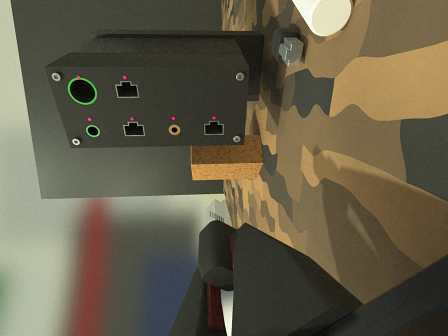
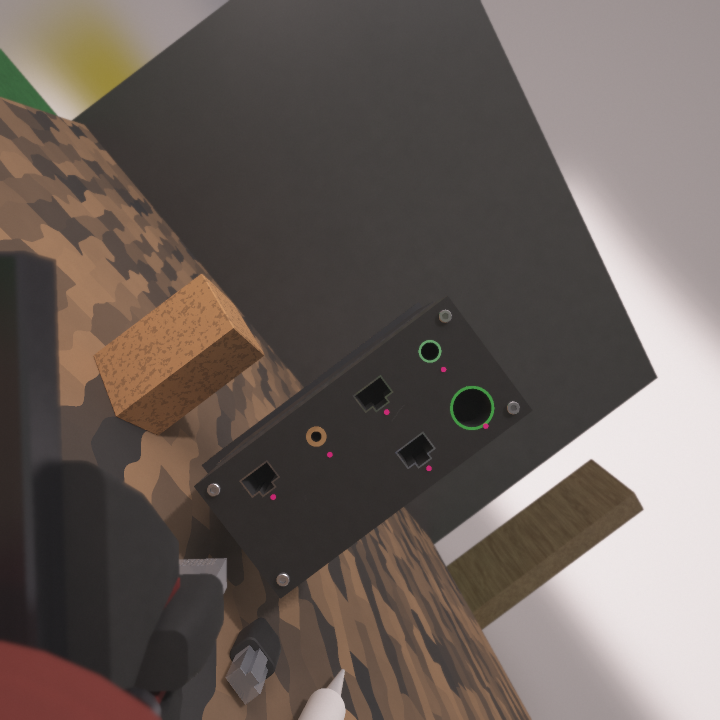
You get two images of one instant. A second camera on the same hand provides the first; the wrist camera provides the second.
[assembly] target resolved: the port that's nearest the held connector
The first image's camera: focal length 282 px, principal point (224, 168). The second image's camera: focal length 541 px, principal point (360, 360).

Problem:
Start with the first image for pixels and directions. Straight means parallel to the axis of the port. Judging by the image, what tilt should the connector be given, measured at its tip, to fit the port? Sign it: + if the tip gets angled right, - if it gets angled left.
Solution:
-2°
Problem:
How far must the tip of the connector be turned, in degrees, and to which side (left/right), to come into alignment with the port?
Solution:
2 degrees, left
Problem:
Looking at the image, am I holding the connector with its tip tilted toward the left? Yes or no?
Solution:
No
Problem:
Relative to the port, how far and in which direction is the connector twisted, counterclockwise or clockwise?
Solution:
It's twisted 36° clockwise.
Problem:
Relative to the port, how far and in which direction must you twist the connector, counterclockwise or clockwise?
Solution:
Twist it 36° counterclockwise.
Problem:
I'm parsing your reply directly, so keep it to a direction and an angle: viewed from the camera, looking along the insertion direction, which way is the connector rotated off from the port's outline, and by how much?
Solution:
clockwise 36°
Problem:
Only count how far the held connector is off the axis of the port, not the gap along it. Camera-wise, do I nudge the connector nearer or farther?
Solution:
farther
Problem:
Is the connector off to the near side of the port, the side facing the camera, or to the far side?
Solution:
near
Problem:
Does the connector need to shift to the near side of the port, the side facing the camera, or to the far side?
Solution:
far
